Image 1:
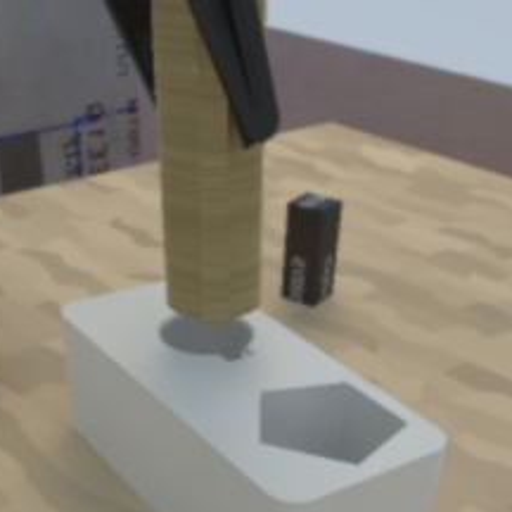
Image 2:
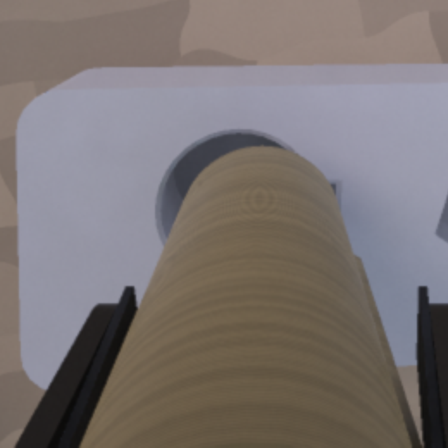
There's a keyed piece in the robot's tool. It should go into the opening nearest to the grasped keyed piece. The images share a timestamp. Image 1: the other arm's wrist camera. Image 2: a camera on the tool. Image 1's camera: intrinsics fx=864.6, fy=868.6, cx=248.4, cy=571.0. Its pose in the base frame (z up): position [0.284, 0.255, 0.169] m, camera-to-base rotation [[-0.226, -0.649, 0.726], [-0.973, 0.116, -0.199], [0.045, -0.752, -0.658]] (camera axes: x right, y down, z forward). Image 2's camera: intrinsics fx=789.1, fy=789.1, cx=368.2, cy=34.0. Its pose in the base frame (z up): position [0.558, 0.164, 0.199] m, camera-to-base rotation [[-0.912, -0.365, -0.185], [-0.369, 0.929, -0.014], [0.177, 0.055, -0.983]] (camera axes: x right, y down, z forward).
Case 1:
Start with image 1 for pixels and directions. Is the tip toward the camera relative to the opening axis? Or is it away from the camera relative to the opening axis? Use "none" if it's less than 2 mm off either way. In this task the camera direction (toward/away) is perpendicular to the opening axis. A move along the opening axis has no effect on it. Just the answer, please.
Toward
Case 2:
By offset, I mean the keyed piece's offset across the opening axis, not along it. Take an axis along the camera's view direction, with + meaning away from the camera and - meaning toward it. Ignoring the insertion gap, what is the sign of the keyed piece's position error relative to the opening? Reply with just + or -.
-
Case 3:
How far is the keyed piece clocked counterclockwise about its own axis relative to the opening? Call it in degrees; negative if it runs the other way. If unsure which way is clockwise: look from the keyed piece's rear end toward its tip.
-31
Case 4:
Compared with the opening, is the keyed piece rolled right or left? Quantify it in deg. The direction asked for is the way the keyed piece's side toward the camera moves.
Left, 31°
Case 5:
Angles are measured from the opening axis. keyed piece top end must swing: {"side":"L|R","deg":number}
{"side":"R","deg":2}
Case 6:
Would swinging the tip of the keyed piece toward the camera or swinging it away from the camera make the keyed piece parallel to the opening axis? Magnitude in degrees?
Away, 3°
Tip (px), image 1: [213, 300]
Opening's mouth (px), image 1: [206, 331]
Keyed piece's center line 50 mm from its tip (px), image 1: [210, 123]
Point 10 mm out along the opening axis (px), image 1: [206, 301]
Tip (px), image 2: [260, 225]
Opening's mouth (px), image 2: [238, 208]
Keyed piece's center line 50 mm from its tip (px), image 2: [254, 348]
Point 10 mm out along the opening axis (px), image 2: [238, 223]
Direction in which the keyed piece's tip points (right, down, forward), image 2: [-0.12, -0.06, 0.99]
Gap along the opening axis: 11.9 mm
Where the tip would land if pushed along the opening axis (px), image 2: [258, 207]
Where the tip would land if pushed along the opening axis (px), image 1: [213, 336]
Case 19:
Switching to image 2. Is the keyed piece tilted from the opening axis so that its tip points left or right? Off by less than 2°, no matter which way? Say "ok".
Right
